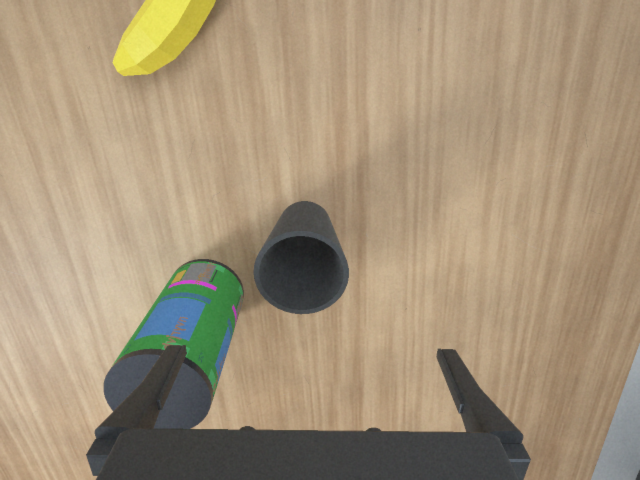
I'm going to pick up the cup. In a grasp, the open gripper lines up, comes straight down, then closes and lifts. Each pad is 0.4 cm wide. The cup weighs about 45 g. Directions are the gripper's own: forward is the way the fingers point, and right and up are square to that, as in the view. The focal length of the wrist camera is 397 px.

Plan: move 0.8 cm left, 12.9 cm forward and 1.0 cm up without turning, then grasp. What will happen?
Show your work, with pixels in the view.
Open fingertips: [229, 210] and [375, 213]
Their height above the table: 5.3 cm
Way in: clear.
The fingers overlap it by 3.0 cm from their tips.
They meet a corner or a slope.
That's too steep for friction to hold.
Answer: It slips out as the fingers close.
